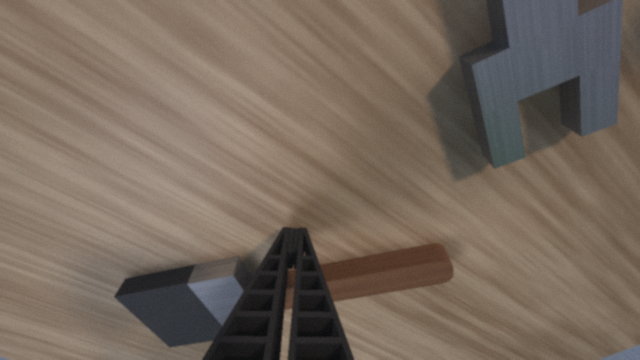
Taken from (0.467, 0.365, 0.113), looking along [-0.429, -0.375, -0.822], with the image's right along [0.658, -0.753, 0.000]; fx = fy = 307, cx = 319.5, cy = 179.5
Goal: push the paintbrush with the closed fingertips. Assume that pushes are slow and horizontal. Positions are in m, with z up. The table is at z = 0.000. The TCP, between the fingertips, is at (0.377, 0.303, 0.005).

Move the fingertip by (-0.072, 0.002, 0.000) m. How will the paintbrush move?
It slides, and turns counterclockwise by about 15° (seen from above).

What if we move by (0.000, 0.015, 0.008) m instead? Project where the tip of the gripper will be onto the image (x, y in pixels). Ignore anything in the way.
(268, 234)

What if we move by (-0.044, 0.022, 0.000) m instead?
(209, 261)
